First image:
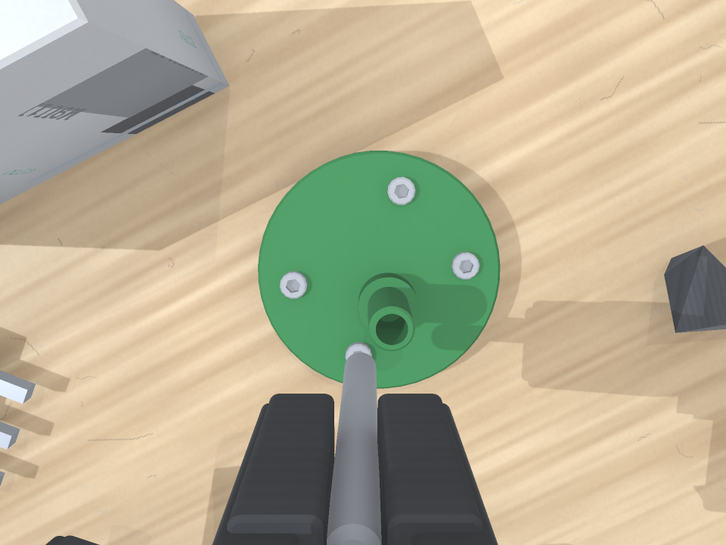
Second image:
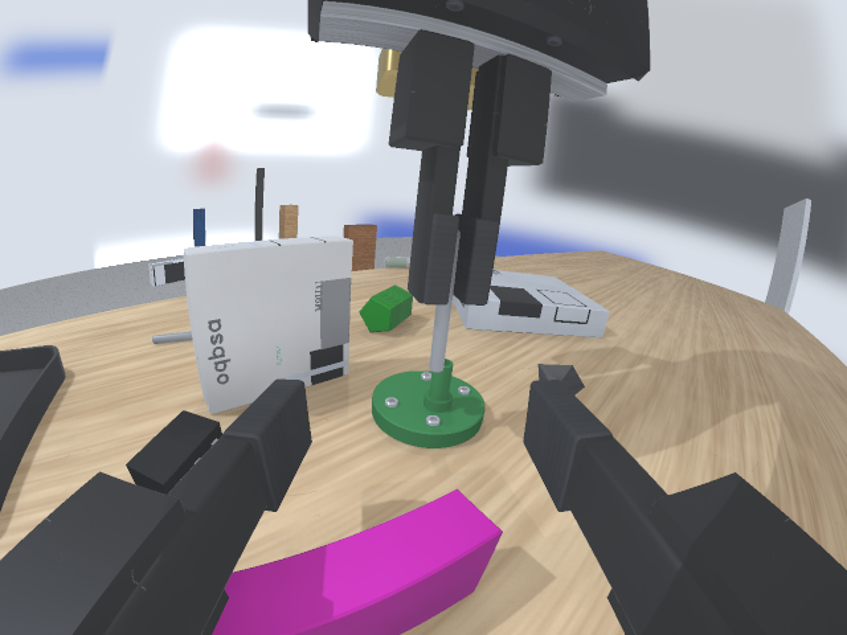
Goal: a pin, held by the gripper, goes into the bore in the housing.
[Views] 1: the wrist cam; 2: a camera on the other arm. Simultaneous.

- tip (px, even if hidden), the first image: (360, 365)
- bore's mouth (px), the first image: (391, 329)
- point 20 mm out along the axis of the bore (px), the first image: (397, 366)
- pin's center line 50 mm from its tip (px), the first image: (354, 521)
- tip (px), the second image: (436, 370)
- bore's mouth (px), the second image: (443, 362)
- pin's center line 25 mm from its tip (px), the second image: (443, 311)
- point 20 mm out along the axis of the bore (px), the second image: (449, 317)
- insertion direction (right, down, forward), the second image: [-0.10, 0.93, 0.34]
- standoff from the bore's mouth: 0.2 mm
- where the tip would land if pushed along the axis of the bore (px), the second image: (435, 371)
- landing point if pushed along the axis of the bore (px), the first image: (360, 365)
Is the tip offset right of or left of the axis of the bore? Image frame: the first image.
left
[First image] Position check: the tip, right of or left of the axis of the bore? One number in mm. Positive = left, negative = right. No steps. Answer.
6.2
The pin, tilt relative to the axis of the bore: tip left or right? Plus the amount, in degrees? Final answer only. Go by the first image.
right, 0.6°
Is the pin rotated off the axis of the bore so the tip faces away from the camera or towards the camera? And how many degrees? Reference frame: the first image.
0.0°
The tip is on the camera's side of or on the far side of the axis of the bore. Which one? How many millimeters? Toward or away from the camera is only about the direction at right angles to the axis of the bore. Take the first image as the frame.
far side, 6.4 mm
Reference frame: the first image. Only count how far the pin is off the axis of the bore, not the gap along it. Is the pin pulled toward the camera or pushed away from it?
pushed
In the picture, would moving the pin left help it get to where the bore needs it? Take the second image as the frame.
No
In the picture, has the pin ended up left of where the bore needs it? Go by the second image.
Yes
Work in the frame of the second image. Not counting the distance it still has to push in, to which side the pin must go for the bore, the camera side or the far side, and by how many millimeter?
To the far side, 8.6 mm.
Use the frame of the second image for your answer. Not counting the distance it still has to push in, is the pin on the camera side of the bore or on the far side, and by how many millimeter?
On the camera side, 8.6 mm.
